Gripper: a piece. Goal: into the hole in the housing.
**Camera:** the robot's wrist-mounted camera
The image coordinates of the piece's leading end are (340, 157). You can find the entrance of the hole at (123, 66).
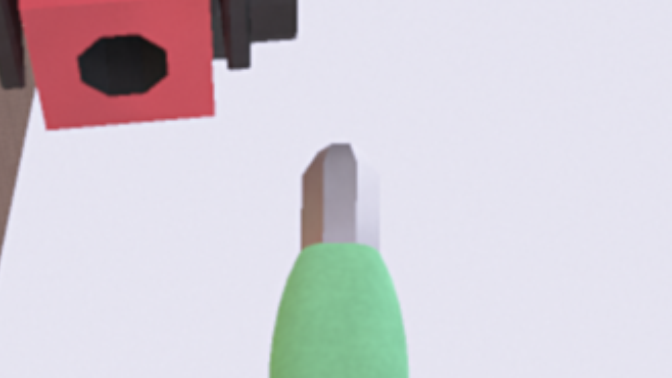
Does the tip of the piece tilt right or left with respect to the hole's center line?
right
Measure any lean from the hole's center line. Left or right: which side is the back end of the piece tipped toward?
Left
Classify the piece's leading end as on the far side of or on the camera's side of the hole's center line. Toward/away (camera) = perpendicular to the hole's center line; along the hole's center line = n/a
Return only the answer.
far side
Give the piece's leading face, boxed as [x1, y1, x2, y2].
[317, 143, 363, 171]
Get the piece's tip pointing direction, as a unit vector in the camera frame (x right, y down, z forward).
[0.02, -0.91, 0.40]
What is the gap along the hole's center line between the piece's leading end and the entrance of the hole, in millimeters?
2
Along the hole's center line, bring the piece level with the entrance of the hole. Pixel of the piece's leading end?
(337, 137)
